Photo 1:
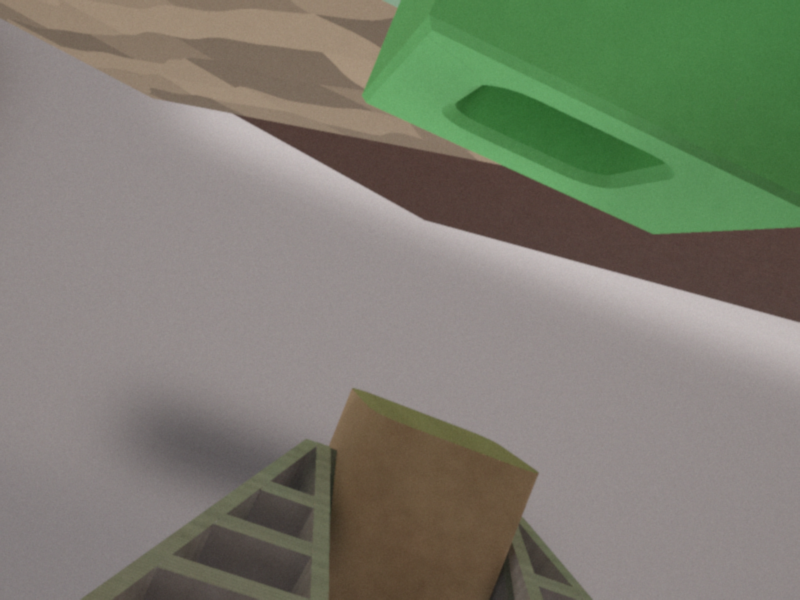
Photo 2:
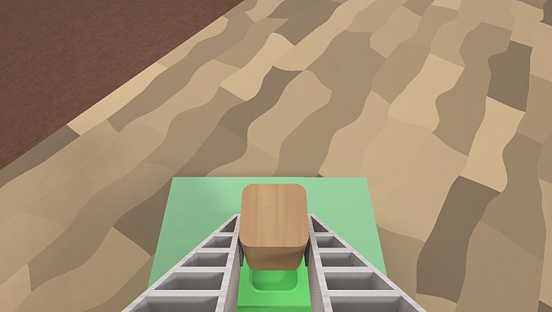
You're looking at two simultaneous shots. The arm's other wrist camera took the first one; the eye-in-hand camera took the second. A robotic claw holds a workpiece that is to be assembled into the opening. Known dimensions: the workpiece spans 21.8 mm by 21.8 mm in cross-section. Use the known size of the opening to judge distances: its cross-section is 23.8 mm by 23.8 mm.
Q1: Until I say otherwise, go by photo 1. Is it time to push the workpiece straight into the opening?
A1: Yes. It's lined up and straight, so guide it straight in.
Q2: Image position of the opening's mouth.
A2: (550, 142)
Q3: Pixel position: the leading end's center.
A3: (440, 427)
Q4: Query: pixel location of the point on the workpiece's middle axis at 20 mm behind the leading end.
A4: (380, 578)
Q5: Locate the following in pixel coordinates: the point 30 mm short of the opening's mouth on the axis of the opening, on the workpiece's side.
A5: (461, 363)
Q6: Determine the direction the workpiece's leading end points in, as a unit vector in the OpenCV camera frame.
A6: [0.37, -0.93, 0.03]
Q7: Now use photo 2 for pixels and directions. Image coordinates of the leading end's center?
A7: (274, 242)
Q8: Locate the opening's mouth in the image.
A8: (274, 265)
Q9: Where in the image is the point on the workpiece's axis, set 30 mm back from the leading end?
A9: (274, 214)
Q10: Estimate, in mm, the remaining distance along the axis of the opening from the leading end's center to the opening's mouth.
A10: 38.4 mm
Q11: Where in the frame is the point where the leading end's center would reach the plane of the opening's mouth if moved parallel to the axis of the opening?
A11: (273, 265)
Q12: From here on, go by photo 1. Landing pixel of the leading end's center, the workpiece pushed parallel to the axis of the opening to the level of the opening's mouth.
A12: (554, 143)
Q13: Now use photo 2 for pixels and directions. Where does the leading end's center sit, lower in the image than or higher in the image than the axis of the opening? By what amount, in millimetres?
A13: Lower, 0.3 mm
